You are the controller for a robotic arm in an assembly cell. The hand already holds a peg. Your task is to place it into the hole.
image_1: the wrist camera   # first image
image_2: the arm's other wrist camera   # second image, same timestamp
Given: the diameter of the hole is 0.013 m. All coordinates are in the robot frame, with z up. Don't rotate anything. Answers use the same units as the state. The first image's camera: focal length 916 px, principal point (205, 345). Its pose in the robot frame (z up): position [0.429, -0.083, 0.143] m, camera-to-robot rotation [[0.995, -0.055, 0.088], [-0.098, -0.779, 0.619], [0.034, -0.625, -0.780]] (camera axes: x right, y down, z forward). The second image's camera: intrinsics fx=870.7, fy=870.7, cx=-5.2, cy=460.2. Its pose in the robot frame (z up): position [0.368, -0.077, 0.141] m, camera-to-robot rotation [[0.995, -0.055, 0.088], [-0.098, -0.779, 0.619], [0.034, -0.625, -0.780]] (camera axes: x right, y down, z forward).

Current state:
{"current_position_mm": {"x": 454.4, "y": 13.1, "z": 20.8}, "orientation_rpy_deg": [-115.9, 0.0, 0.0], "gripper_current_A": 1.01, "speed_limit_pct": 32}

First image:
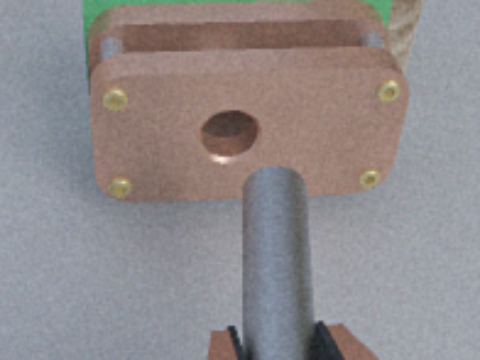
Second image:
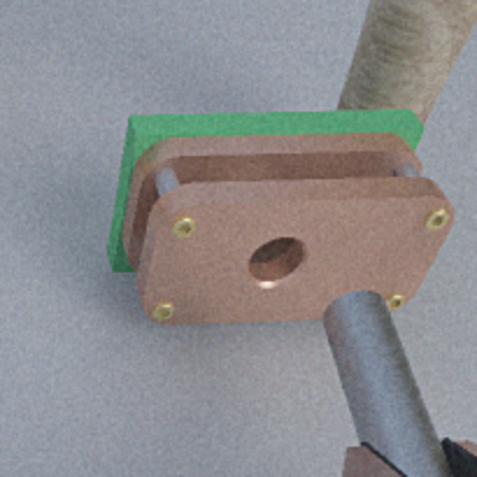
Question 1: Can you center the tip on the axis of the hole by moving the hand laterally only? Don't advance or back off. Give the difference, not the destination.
{"x": -5.2, "y": 0.0, "z": -9.2}
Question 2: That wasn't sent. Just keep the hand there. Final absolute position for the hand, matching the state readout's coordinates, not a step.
{"x": 454.4, "y": 13.1, "z": 20.8}
